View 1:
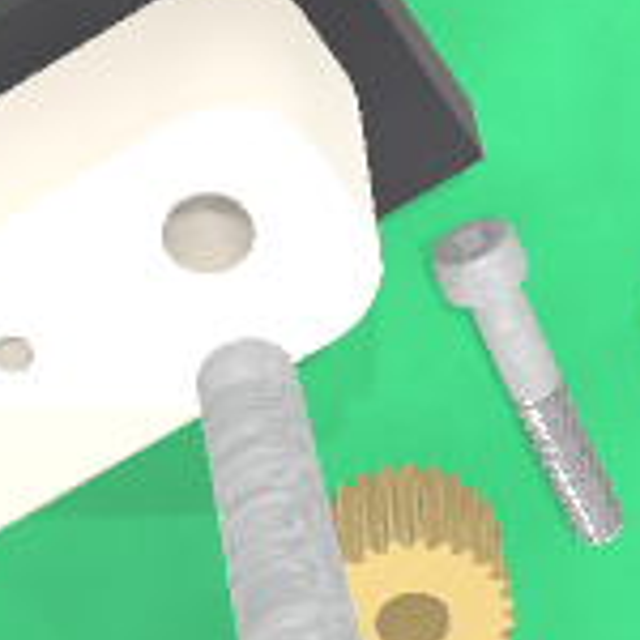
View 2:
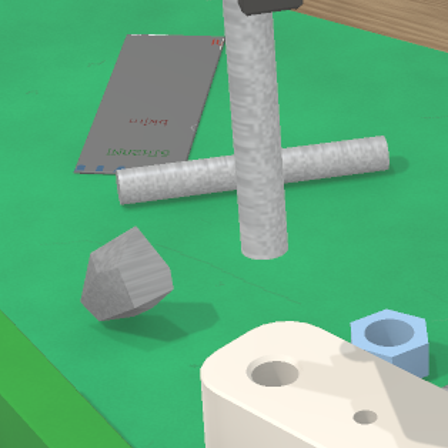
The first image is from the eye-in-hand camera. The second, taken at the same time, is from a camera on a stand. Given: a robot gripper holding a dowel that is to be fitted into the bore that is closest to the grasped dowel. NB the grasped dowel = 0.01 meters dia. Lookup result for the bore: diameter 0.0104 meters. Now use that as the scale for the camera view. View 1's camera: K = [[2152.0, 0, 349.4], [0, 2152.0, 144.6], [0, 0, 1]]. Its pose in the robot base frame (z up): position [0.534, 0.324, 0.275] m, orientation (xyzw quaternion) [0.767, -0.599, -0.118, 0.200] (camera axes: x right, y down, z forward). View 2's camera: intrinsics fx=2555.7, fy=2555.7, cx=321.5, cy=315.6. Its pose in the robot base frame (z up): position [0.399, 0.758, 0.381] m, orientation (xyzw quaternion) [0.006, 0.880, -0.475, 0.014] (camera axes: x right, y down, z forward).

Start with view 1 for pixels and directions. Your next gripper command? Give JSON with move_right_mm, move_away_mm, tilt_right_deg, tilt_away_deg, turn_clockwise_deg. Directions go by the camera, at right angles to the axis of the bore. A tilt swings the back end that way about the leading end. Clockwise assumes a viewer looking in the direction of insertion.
{"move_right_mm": -3.8, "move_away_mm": 0.1, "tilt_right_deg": -5, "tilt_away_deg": 0, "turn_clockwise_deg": 0}
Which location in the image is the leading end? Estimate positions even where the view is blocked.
[246, 379]
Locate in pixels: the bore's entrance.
[208, 239]
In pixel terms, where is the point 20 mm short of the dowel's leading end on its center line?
[270, 498]
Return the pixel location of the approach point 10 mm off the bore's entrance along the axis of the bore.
[208, 285]
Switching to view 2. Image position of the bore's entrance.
[274, 370]
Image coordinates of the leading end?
[264, 249]
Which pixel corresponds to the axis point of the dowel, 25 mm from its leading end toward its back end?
[257, 142]
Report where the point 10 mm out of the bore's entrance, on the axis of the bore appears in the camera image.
[273, 332]
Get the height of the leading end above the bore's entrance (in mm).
28.9
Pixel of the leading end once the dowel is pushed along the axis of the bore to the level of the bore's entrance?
[270, 361]
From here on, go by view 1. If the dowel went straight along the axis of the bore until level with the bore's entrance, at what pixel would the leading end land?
[242, 237]
